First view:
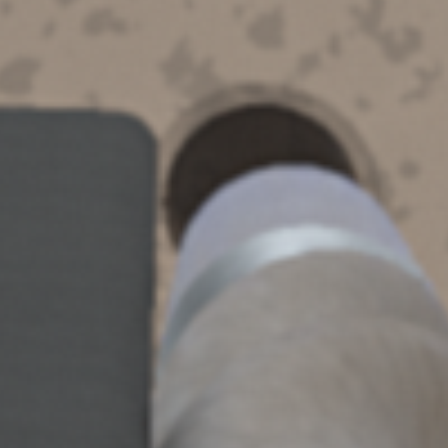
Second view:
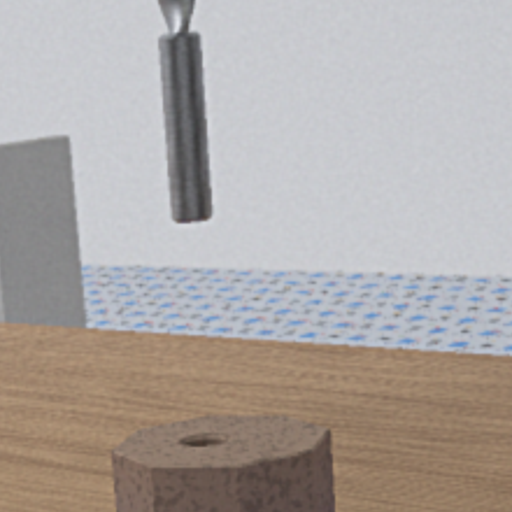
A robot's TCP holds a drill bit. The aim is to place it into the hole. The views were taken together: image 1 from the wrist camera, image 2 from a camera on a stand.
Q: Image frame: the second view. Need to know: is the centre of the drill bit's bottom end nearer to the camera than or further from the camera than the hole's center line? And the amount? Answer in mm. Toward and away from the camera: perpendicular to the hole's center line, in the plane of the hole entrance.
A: 1.1 mm further
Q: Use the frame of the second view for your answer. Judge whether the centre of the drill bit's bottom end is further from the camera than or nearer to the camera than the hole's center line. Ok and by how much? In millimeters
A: 1.1 mm further
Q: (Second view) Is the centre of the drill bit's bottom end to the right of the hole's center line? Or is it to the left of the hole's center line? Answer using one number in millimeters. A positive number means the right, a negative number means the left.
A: 0.9
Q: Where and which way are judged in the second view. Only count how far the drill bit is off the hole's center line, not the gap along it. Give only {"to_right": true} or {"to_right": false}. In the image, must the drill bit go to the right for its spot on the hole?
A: {"to_right": false}
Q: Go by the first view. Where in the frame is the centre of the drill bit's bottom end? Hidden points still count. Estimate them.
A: [292, 282]
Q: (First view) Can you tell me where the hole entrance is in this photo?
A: [261, 203]
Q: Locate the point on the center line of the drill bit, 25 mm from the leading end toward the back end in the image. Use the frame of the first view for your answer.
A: [299, 322]
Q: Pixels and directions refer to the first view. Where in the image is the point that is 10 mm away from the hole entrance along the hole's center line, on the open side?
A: [262, 211]
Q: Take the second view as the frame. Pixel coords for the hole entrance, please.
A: [205, 439]
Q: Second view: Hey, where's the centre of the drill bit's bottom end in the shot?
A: [192, 220]
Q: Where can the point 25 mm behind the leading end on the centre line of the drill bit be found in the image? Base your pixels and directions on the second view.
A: [186, 132]
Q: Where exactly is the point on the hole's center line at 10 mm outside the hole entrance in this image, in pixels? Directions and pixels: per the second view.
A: [203, 406]
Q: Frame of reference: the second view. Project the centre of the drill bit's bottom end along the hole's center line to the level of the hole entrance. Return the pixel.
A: [208, 438]
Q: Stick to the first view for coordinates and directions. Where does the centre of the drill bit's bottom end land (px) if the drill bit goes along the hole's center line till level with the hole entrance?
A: [280, 213]
